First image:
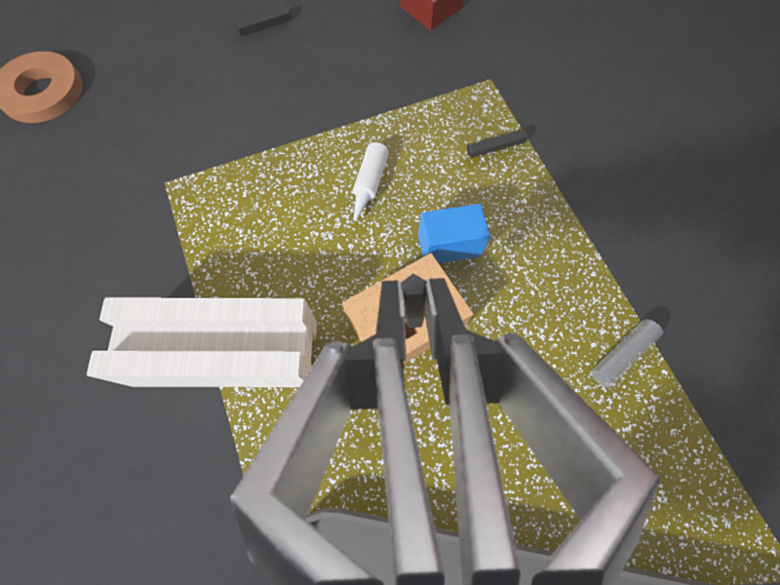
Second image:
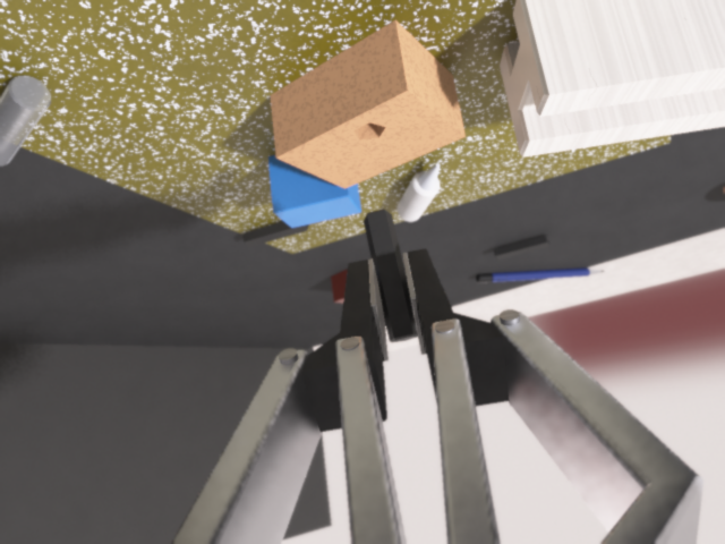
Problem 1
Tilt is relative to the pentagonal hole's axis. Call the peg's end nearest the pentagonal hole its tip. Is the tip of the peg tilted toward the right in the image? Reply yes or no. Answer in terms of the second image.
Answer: no
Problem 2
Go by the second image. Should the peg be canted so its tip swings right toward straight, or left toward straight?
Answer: Right
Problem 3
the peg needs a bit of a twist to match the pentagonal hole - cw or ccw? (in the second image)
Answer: ccw
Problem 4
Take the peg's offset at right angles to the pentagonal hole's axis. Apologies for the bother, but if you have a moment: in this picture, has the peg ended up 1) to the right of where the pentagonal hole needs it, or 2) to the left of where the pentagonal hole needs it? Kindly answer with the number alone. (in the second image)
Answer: 2
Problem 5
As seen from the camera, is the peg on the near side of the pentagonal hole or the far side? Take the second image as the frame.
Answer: near
